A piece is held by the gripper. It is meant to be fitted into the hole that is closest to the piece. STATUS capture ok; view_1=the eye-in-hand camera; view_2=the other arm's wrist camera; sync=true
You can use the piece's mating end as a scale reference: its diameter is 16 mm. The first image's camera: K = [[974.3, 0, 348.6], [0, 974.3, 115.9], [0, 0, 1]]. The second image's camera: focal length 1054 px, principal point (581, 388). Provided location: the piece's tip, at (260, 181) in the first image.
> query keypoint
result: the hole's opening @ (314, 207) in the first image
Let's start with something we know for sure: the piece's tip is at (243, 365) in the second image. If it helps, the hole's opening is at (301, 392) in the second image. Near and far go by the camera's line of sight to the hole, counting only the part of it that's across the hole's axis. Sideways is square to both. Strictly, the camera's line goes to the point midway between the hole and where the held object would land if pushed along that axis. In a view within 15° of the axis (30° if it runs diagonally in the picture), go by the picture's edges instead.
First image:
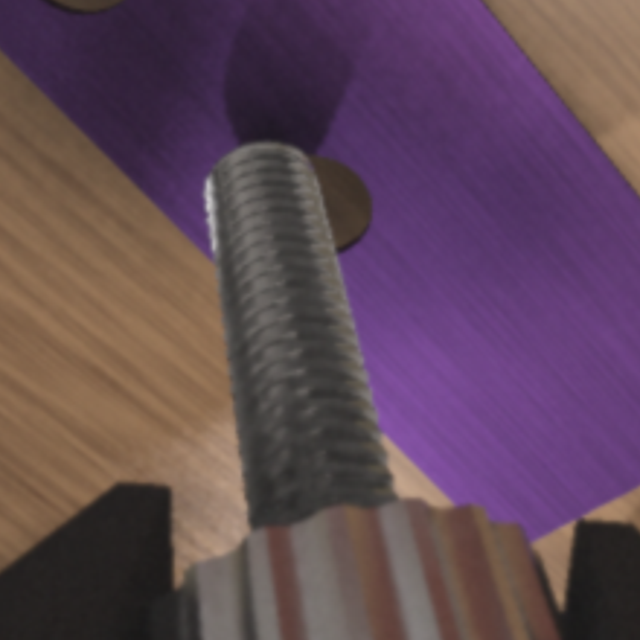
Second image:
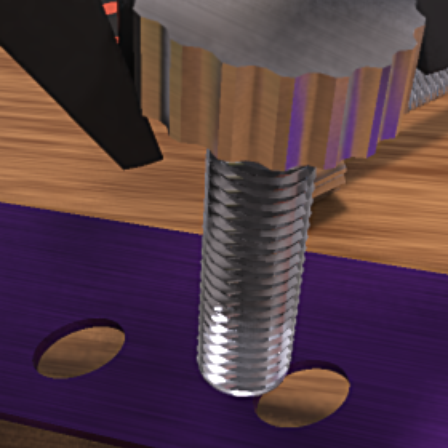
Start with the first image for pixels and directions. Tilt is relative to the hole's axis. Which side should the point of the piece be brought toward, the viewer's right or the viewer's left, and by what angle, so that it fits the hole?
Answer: The viewer's right, 18°
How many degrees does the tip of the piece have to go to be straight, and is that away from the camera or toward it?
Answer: 10°, away from the camera
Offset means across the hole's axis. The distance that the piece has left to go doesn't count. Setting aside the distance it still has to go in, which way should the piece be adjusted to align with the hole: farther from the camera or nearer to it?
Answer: Farther
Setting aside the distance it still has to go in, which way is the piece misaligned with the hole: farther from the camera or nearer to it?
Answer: Nearer
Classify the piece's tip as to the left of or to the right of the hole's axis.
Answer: Left
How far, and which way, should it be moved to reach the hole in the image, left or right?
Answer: 8.5 mm right
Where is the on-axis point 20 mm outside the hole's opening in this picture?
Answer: (298, 283)
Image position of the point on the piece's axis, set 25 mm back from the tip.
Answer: (286, 317)
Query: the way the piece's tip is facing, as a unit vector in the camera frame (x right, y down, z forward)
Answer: [-0.20, -0.61, 0.77]
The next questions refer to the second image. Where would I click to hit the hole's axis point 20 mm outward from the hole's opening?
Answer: (271, 308)
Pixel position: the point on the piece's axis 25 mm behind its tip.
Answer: (252, 266)
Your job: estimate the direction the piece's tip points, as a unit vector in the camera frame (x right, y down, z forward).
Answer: [-0.29, 0.63, 0.72]
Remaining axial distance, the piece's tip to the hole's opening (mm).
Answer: 5.3 mm
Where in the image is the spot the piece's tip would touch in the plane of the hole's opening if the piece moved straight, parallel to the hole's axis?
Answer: (252, 386)
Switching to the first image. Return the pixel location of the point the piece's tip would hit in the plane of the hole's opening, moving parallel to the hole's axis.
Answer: (266, 164)
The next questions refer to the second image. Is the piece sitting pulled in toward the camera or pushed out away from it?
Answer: Pushed out away from the camera, 6.2 mm.
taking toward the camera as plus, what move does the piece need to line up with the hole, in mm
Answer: +6.2 mm
